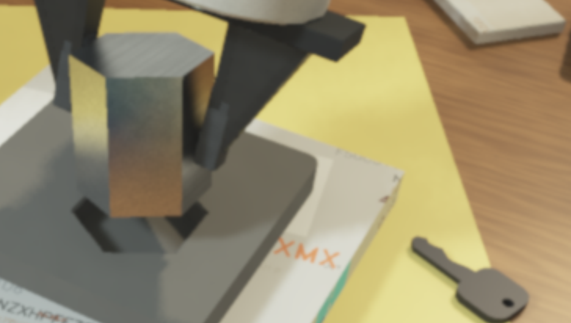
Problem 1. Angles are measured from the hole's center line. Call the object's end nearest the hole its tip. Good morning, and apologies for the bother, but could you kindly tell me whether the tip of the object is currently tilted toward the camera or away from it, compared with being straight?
Toward

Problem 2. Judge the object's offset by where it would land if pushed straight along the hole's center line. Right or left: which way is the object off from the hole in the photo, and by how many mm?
Right, 1 mm

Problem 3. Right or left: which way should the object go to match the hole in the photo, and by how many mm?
Left, 1 mm

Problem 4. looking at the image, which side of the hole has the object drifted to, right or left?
right

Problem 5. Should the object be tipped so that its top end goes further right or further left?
right
